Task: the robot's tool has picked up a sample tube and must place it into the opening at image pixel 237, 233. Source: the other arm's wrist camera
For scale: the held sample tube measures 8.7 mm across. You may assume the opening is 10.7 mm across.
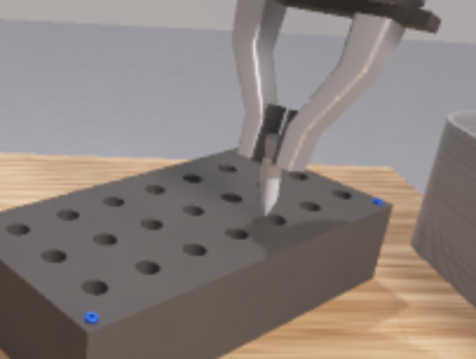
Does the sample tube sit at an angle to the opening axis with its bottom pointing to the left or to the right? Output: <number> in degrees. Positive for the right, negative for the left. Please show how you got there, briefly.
Bottom at (265, 213)
30 mm back along its center line: (273, 153)
If it were straight, that would be at (276, 154)
The difference has a component of 2.7 px to the left
At about 2.27 px/mm, that's 2.7 / 2.27 = 1.2 mm
Its top leans asin(1.2 / 30) = 2° that way, so its bottom points to the right
Final answer: 2
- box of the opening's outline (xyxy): [225, 228, 249, 239]
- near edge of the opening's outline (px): (235, 239)
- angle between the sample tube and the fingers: 17°
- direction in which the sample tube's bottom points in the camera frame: [-0.02, 0.92, 0.40]
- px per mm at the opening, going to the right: 2.3
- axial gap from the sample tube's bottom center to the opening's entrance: 1.9 mm
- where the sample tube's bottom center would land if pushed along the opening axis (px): (264, 216)
